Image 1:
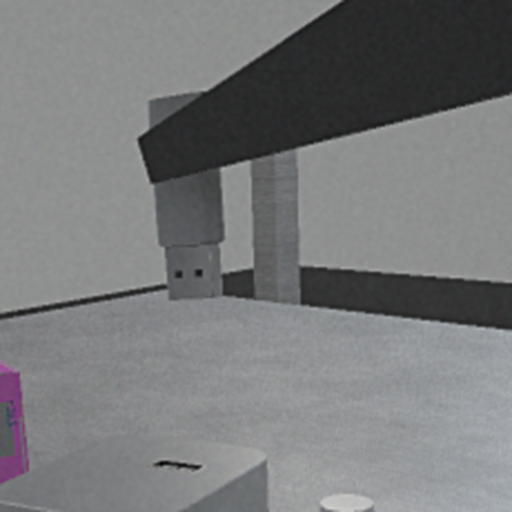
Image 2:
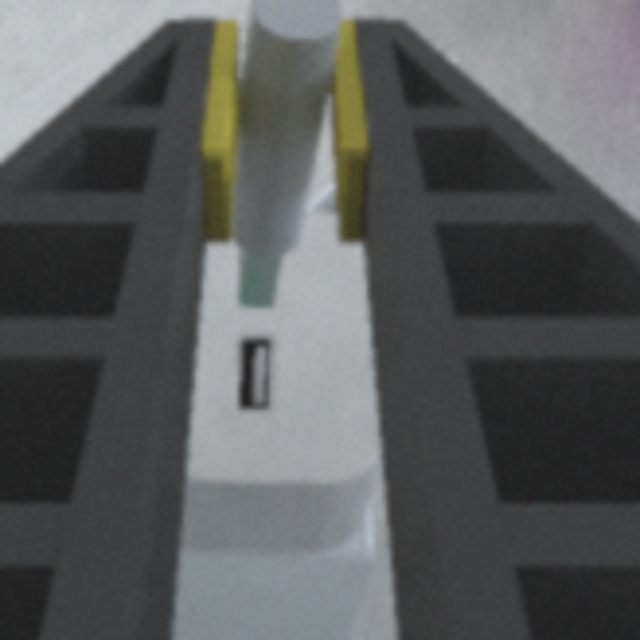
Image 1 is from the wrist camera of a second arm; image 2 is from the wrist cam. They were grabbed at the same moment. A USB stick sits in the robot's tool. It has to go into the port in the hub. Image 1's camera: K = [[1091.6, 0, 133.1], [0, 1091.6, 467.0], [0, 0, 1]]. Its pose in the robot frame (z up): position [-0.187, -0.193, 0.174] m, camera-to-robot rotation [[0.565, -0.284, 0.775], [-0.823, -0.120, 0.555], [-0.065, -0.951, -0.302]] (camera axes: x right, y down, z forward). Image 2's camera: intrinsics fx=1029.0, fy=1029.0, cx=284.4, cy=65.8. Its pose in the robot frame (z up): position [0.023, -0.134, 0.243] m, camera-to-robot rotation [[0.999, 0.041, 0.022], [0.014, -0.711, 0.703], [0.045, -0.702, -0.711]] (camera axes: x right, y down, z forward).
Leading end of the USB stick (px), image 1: (195, 298)
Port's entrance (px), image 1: (177, 465)
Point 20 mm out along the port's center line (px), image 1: (173, 385)
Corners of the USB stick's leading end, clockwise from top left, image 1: (168, 300), (178, 298), (223, 296), (213, 298)
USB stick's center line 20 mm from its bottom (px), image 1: (188, 208)
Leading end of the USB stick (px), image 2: (256, 268)
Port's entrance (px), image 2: (254, 372)
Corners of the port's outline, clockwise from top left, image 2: (241, 337), (270, 338), (268, 410), (237, 409)
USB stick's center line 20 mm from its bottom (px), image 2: (272, 157)
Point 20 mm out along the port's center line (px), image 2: (257, 304)
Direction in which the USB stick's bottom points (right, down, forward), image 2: [-0.11, 0.75, 0.66]
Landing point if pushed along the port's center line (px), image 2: (249, 419)
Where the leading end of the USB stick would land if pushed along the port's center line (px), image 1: (203, 470)
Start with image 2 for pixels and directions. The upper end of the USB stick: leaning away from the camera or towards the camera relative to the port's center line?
Away
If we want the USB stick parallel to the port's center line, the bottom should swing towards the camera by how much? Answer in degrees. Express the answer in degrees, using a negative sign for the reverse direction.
-4.2
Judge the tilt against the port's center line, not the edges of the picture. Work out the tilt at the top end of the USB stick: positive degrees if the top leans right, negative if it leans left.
+3.6°
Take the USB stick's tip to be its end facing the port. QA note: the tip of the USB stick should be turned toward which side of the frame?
Right
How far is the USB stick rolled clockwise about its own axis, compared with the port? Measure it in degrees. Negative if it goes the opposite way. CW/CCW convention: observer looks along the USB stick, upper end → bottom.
-0.9
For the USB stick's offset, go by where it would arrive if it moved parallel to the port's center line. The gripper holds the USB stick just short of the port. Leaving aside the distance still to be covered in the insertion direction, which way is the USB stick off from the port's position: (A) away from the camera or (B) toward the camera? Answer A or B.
B
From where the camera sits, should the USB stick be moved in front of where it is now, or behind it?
behind
